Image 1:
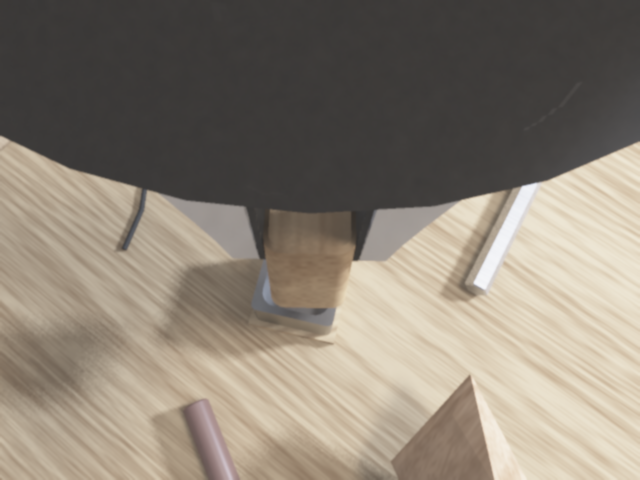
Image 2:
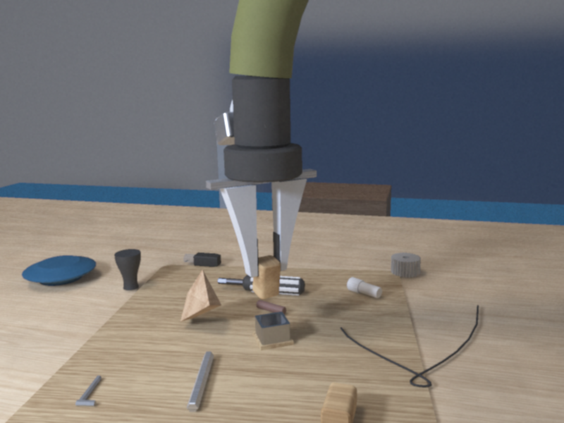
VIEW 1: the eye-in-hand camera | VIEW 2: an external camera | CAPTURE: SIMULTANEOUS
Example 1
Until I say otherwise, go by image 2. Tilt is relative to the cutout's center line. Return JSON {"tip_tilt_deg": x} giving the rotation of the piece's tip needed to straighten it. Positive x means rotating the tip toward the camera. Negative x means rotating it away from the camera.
{"tip_tilt_deg": 8}

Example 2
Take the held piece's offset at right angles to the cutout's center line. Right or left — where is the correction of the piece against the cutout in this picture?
Right

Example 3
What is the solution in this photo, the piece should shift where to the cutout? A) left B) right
B

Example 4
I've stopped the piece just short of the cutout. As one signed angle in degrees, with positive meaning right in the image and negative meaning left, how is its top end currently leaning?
4°

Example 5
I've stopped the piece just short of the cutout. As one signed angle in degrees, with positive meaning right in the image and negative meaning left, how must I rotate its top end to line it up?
-4°

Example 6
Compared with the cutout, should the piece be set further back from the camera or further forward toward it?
Further forward

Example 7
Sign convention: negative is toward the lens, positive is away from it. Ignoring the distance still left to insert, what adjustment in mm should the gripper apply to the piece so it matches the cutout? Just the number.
-4.5

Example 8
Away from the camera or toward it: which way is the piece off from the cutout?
away

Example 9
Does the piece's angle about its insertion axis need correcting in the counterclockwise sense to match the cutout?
No.

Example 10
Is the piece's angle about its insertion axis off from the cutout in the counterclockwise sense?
Yes.
